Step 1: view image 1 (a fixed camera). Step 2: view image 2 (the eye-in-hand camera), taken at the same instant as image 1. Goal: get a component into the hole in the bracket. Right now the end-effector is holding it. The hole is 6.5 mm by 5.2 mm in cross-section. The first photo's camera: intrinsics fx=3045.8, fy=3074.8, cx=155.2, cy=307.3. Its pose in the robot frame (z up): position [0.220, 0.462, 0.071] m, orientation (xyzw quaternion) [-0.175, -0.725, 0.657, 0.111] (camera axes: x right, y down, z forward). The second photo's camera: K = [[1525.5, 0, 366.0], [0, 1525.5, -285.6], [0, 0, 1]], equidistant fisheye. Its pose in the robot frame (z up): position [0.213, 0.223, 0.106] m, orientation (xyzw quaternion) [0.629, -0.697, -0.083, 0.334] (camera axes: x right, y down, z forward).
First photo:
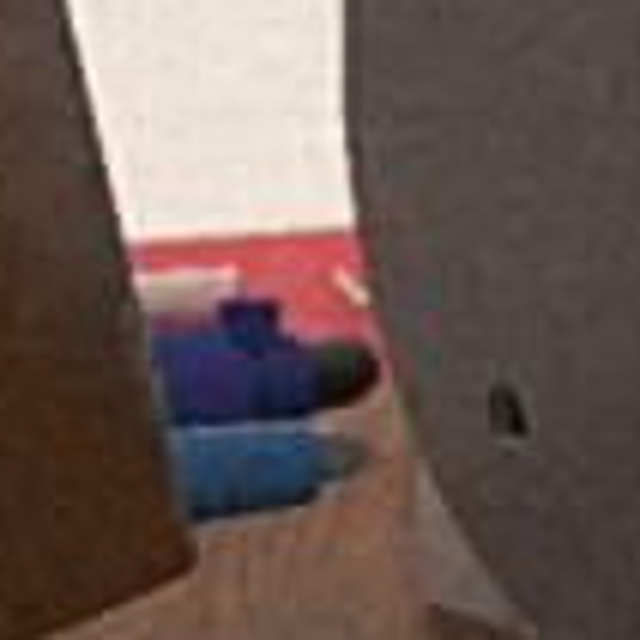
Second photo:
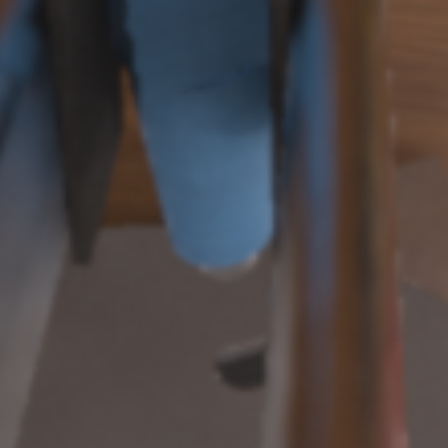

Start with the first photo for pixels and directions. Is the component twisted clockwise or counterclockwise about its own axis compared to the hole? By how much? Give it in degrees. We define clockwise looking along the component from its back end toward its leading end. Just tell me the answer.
4° counterclockwise

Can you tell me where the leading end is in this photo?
(361, 455)

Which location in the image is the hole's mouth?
(506, 420)

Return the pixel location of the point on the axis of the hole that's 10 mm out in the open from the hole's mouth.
(416, 433)

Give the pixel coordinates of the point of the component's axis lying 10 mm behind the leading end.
(269, 466)

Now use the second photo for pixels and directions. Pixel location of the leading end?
(227, 268)

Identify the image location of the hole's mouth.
(246, 361)

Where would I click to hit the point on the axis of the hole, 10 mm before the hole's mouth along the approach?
(241, 311)

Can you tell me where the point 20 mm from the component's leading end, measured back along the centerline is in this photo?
(210, 146)

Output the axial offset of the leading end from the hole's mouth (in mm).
16

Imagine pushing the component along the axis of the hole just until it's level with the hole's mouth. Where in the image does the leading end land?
(236, 354)

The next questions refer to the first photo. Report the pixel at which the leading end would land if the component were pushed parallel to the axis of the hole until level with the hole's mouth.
(510, 434)

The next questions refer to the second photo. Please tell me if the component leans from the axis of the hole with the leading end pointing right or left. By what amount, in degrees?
1° right

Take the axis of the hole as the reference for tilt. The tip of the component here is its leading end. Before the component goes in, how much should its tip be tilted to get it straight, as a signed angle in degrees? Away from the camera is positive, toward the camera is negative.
-2°

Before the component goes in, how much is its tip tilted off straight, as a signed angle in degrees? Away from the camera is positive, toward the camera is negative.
+2°

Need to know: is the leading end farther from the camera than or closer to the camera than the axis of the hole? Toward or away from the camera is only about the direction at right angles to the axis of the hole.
Farther
